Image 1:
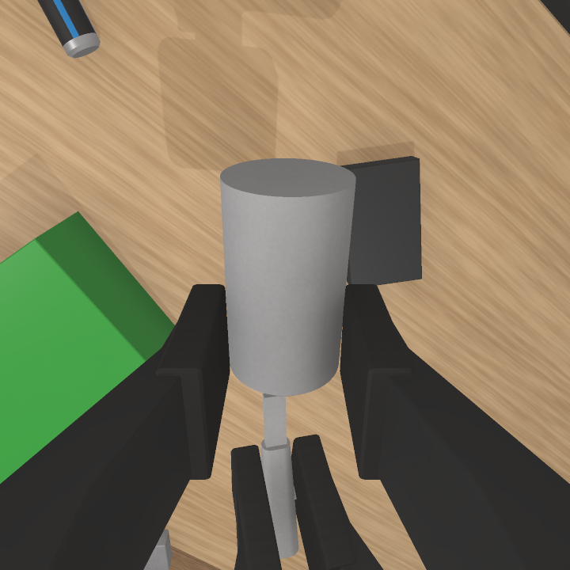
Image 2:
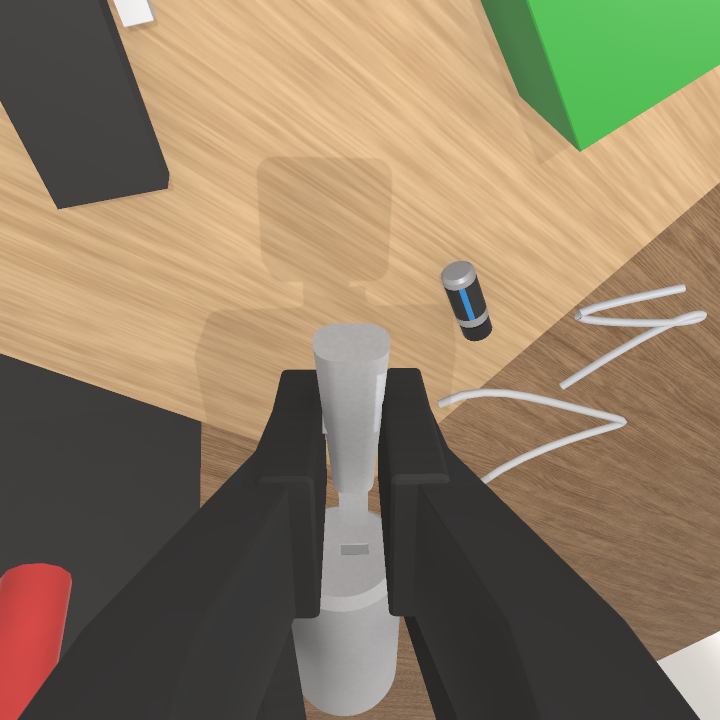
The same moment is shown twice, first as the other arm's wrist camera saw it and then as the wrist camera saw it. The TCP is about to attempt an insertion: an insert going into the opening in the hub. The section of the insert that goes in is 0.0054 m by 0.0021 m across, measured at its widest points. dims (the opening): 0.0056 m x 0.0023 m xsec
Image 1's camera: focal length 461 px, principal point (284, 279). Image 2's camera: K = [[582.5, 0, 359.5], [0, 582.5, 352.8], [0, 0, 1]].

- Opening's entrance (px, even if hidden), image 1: (274, 365)
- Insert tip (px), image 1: (273, 394)
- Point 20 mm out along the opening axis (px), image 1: (273, 426)
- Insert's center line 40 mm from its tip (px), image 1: (278, 520)
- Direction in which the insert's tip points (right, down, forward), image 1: [-0.02, -0.95, -0.32]
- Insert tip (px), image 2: (353, 520)
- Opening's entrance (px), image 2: (354, 549)
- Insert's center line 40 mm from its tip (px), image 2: (352, 388)
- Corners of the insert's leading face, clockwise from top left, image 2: (340, 516), (367, 515), (367, 525), (340, 526)
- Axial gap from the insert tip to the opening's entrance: 9.0 mm
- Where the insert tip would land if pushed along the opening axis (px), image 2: (353, 549)
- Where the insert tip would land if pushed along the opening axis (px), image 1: (274, 365)
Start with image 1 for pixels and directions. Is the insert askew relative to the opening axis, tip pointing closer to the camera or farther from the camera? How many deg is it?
Farther, 10°
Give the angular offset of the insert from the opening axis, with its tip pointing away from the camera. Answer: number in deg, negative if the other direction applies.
10
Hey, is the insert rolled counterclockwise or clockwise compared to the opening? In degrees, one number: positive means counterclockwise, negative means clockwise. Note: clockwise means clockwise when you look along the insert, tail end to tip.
0
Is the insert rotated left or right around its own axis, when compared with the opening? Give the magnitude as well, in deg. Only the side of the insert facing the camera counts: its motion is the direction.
0°
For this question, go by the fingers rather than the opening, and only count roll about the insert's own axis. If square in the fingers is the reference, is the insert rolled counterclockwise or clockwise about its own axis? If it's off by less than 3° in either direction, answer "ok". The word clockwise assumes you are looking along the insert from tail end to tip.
ok
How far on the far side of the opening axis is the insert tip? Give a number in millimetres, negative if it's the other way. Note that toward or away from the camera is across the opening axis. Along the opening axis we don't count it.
0.0
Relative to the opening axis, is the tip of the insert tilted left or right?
Left
